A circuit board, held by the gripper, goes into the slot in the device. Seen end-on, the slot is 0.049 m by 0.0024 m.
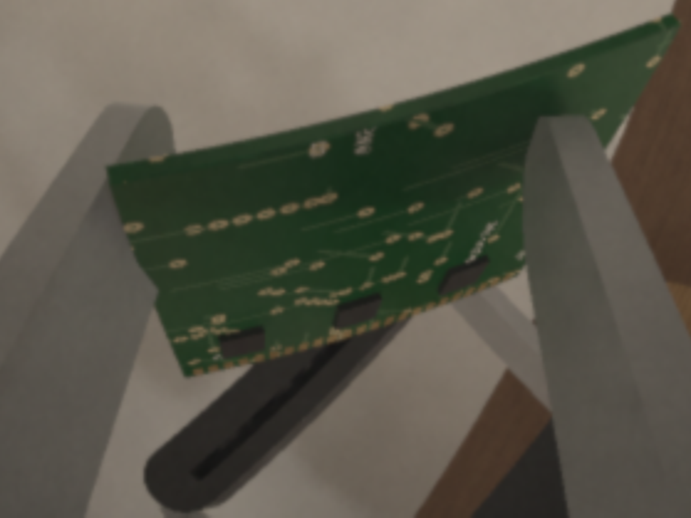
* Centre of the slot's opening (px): x=298, y=381
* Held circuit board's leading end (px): x=358, y=328
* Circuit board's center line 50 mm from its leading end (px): x=416, y=159
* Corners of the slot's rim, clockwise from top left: x=188, y=472, x=389, y=278, x=400, y=286, x=199, y=482
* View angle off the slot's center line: 7°
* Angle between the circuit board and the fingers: 68°
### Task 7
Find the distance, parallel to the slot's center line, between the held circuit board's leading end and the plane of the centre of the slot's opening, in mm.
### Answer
Hard to tell when looking along the axis: probably 15 to 30 mm. A look from the side would settle it.
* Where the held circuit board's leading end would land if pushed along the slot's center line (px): x=356, y=356
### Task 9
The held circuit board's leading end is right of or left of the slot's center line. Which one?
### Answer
Right
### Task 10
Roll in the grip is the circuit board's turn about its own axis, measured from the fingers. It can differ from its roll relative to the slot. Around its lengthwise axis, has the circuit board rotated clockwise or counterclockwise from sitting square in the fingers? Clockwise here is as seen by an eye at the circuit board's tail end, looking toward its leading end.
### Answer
Counterclockwise
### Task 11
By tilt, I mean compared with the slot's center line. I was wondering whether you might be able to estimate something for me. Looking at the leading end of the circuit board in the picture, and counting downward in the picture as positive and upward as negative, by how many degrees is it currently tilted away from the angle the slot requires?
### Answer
+6°
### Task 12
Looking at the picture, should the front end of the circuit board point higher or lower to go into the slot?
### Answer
higher
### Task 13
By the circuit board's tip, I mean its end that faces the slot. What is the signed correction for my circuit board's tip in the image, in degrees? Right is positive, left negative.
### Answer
5°
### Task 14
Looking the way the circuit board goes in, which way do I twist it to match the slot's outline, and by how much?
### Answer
Counterclockwise, 29°
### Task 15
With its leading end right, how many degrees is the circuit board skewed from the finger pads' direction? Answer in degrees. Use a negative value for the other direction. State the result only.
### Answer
-7
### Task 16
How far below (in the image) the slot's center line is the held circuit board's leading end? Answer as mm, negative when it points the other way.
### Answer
-4.9
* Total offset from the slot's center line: 10.5 mm
